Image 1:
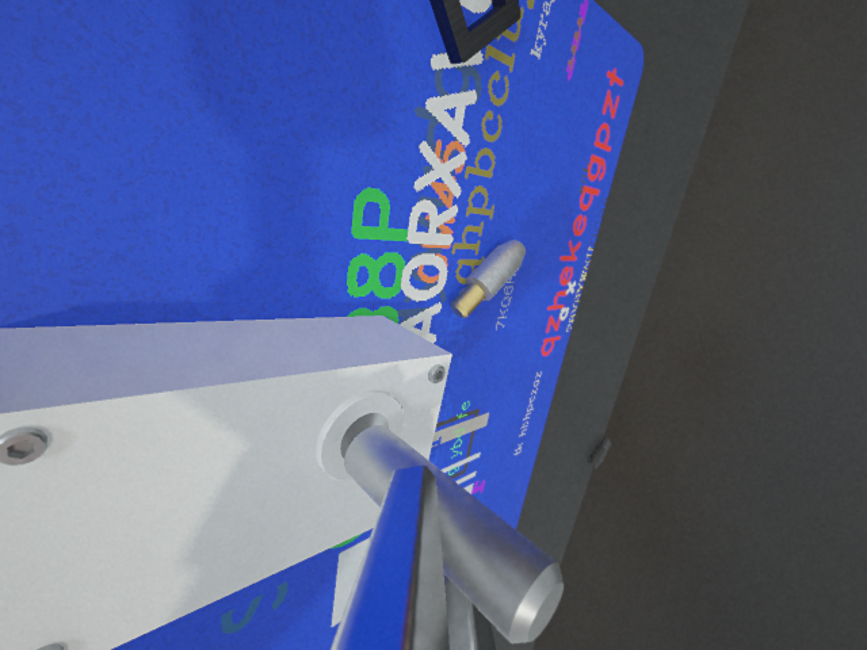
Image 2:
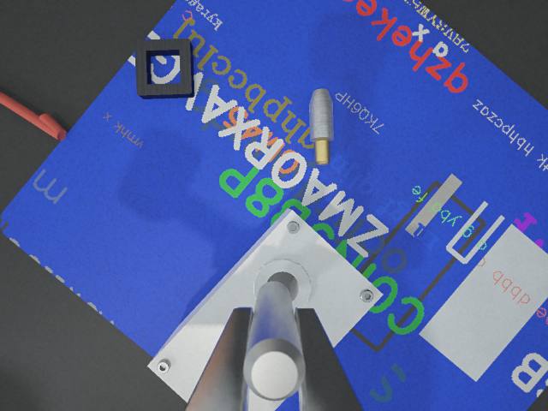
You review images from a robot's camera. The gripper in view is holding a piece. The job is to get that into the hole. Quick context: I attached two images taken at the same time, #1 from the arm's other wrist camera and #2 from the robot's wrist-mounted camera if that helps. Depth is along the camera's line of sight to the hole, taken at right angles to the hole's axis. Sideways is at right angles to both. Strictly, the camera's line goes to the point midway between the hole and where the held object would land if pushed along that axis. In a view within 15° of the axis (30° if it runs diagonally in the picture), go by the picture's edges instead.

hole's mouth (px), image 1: [365, 437]
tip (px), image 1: [364, 447]
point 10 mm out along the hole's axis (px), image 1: [387, 459]
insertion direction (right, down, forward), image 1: [-0.65, -0.33, 0.68]
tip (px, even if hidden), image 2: [273, 296]
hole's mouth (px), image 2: [282, 288]
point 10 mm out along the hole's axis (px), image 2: [283, 296]
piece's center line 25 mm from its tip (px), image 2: [273, 322]
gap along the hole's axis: 5 mm
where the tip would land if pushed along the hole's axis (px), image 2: [273, 292]
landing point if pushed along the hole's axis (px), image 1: [353, 436]
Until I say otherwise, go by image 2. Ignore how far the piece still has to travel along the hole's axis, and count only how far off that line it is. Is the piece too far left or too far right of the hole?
left
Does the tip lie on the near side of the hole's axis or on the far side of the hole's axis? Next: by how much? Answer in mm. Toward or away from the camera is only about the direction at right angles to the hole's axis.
2 mm to the far side
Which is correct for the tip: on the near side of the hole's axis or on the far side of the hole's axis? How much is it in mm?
2 mm to the far side
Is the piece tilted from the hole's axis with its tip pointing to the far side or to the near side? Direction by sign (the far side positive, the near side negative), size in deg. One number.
2
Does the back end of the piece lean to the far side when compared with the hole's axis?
no
